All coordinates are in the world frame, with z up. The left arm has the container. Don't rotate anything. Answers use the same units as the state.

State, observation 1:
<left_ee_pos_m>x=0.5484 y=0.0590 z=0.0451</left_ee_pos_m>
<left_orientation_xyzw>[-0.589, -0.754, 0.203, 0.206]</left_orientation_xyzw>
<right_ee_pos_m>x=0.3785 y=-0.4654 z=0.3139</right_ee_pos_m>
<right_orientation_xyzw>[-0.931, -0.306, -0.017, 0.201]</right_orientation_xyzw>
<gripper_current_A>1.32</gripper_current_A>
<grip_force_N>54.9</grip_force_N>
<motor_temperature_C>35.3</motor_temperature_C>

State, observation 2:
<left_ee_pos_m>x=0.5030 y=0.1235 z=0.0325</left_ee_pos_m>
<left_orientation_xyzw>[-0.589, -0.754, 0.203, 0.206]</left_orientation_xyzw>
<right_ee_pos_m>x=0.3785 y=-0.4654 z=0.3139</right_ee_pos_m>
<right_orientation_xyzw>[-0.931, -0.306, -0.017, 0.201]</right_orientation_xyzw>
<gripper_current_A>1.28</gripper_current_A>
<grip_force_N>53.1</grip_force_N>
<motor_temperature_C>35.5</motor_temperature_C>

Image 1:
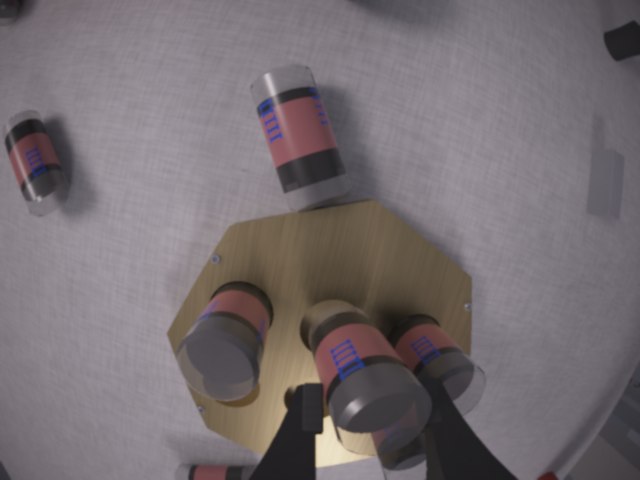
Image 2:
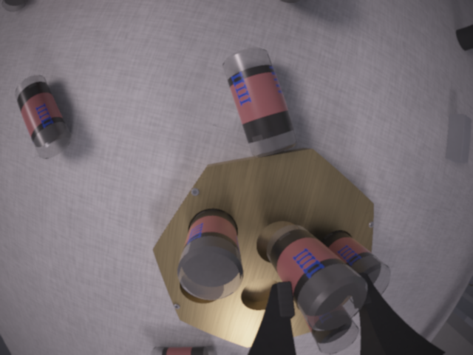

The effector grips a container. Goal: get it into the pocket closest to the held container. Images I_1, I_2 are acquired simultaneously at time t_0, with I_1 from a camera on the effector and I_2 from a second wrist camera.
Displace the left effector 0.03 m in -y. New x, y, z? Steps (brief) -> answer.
Now at x=0.5030 y=0.1235 z=0.0325
Move by x=0.0000 y=-0.0300 z=0.0000
x: 0.5030 + 0.0000 = 0.5030
y: 0.1235 - 0.0300 = 0.0935
z: 0.0325 + 0.0000 = 0.0325
So: x=0.5030 y=0.0935 z=0.0325

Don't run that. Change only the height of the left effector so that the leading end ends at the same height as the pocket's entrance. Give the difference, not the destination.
x=0.0000 y=0.0000 z=-0.0114
